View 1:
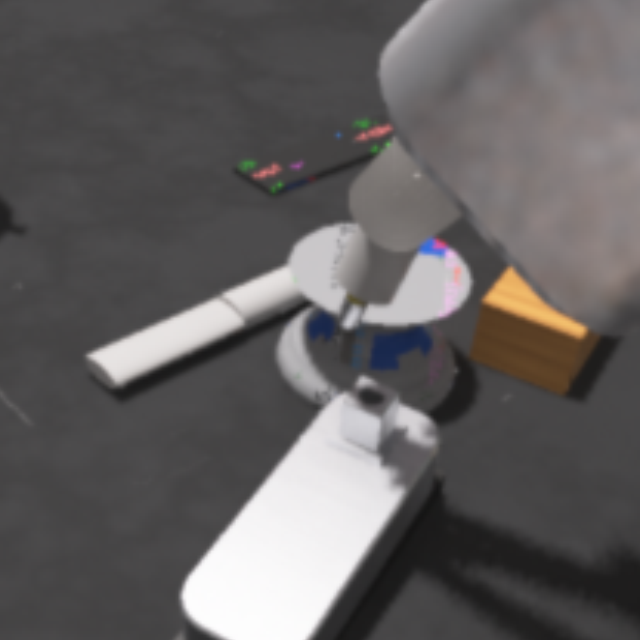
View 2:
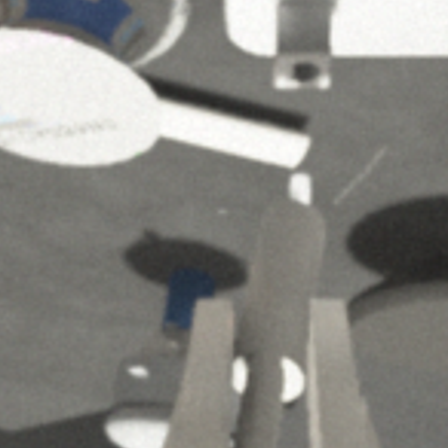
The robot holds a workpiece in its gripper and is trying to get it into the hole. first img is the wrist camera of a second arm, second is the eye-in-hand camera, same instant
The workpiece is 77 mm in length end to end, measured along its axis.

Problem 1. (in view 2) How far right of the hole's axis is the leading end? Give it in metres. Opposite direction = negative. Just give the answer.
-0.0007
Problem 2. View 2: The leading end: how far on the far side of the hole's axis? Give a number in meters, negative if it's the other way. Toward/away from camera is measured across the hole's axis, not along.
0.0071
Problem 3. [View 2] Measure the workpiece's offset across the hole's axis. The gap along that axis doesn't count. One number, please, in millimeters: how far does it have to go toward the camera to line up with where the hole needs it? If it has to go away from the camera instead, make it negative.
+7.1 mm
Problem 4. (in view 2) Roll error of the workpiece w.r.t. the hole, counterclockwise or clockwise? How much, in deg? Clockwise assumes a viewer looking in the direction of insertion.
Can't tell exactly from this view: somewhere between 24° clockwise and 8° counterclockwise. I'd look again from closer, or from another side.
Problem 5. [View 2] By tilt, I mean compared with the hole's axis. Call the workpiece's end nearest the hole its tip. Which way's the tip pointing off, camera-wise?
Away from the camera.
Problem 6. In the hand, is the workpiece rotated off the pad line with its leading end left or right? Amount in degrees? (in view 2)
8° right
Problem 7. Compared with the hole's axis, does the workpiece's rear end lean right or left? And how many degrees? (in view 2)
8° left
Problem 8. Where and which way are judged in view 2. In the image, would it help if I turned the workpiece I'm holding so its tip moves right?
No
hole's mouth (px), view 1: [371, 395]
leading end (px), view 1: [347, 320]
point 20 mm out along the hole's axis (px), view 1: [380, 321]
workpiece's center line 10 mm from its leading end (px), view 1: [366, 282]
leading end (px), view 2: [301, 184]
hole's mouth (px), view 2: [303, 72]
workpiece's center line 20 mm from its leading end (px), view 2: [283, 283]
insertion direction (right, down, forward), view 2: [0.00, -0.78, 0.62]
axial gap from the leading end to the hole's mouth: 0.0167 m
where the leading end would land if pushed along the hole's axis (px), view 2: [299, 96]
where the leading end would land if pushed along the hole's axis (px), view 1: [341, 381]
